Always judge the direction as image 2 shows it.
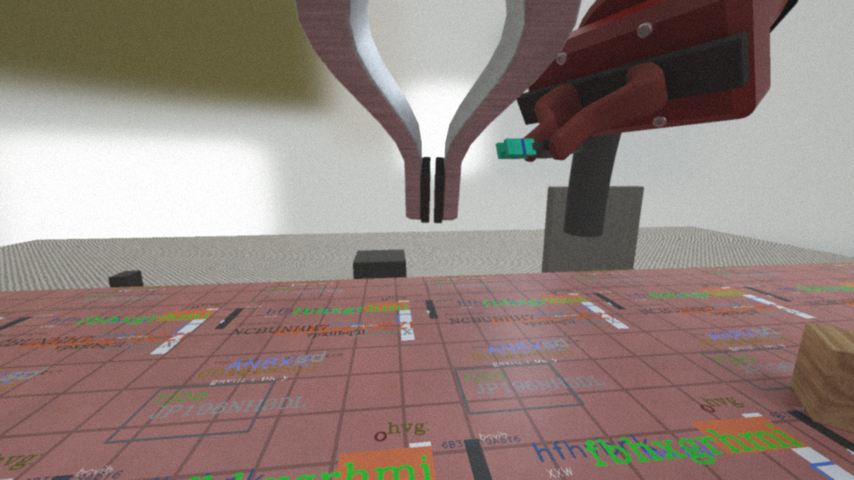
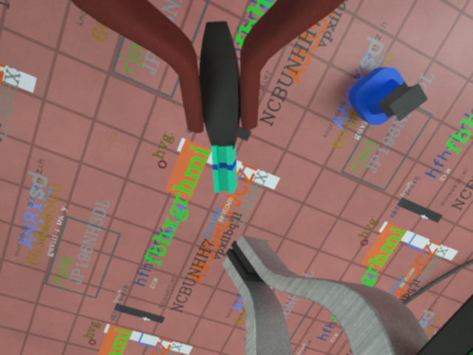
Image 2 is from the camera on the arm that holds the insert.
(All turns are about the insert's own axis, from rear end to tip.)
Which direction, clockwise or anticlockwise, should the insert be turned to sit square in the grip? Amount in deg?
14° anticlockwise

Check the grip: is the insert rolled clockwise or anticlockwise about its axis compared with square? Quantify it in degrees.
14° clockwise

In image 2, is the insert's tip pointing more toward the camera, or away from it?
away
